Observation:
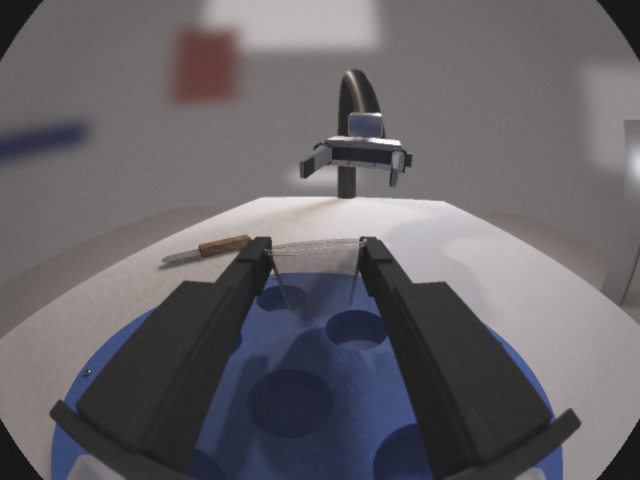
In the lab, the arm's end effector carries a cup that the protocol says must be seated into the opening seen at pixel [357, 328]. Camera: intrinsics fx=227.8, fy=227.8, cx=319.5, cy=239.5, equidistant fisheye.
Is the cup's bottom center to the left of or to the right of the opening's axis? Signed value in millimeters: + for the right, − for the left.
-21
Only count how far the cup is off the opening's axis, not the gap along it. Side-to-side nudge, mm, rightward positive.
21 mm
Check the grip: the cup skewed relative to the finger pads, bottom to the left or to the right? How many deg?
Right, 5°
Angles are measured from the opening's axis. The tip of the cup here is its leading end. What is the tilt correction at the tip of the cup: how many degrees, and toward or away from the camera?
14° away from the camera
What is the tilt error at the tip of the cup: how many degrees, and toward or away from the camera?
14° toward the camera
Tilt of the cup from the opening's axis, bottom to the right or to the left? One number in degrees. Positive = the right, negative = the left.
+5
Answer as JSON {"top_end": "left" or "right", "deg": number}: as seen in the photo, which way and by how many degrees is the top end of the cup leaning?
{"top_end": "left", "deg": 5}
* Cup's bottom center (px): [320, 304]
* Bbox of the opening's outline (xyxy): [325, 310, 388, 350]
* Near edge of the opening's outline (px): [358, 350]
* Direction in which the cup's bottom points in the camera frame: [0.09, 0.99, 0.06]
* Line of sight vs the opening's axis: 50°
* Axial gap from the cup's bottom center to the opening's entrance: 17 mm
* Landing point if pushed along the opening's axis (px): [321, 328]
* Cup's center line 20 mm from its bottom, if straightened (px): [320, 271]
